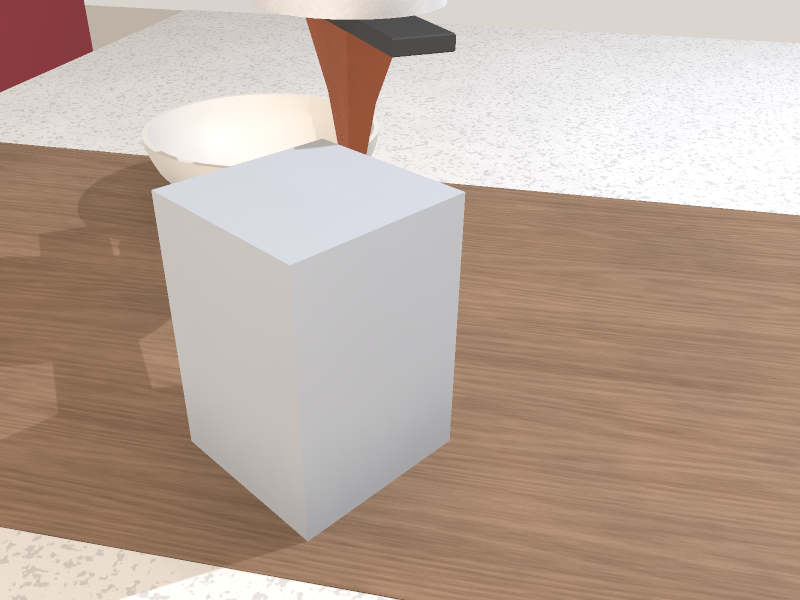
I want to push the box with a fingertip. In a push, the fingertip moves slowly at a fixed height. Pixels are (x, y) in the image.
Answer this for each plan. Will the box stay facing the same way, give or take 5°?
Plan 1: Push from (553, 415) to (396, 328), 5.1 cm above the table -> No.
